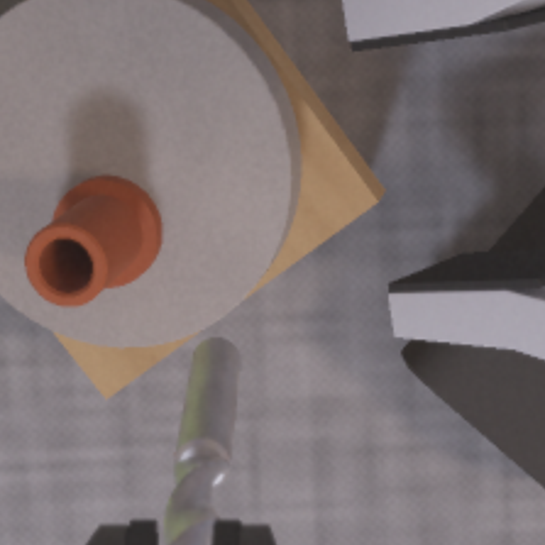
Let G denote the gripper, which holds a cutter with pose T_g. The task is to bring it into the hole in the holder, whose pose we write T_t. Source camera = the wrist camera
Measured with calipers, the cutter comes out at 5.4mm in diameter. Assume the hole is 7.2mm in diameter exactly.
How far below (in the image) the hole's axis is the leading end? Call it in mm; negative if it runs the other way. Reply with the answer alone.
1.8

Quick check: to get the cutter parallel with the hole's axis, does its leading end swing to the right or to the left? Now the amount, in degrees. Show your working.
Leading end at [216, 359]
30 mm back along its center line: [202, 461]
If it were straight, that would be at [148, 448]
The difference has a component of 52.4 px to the right
At about 10.27 px/mm, that's 52.4 / 10.27 = 5.1 mm
Its back end leans asin(5.1 / 30) = 10° that way, so its leading end points to the left
=> 10 degrees right

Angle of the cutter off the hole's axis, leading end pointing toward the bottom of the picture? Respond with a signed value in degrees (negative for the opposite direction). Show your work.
Leading end at [216, 359]
30 mm back along its center line: [202, 461]
If it were straight, that would be at [148, 448]
The difference has a component of 11.8 px toward the bottom of the picture
At about 9.92 px/mm, that's 11.8 / 9.92 = 1.2 mm
Its back end leans asin(1.2 / 30) = 2° that way, so its leading end points toward the top of the picture
=> -2

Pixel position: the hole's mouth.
[64, 266]

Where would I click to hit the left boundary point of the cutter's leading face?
[197, 359]

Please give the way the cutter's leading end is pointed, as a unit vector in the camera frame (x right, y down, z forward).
[0.00, -0.42, 0.91]

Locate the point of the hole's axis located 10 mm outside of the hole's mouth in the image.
[41, 285]

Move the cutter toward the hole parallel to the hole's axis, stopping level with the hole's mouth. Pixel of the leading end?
[269, 289]
